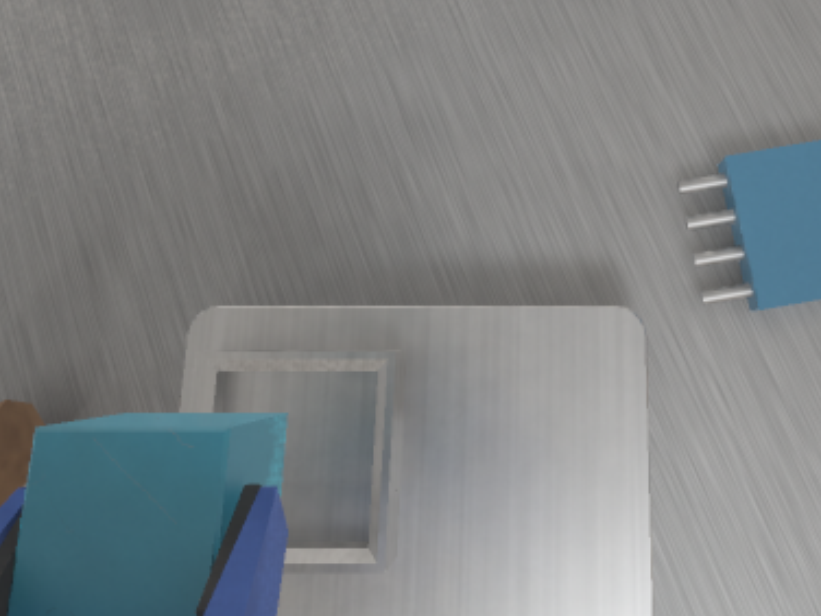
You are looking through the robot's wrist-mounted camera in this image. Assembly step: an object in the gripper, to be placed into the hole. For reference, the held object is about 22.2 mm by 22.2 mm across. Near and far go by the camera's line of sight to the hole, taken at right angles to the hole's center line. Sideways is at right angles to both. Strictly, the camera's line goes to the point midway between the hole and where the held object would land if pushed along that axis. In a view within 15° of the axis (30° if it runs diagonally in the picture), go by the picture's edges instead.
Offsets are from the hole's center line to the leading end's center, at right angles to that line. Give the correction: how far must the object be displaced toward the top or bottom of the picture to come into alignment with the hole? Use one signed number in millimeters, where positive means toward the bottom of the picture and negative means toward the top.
-1 mm
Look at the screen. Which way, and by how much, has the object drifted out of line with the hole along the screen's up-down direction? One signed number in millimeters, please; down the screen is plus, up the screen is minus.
+1 mm
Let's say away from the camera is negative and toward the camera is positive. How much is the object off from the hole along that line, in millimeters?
-1 mm
